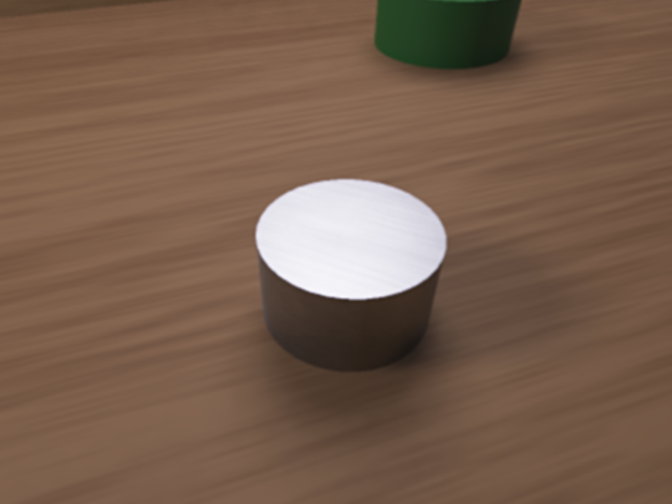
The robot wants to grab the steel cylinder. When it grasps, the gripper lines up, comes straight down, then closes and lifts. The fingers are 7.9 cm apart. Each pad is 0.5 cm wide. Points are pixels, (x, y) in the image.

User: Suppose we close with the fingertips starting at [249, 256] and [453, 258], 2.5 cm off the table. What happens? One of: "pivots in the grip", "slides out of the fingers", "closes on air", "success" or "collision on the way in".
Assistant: success
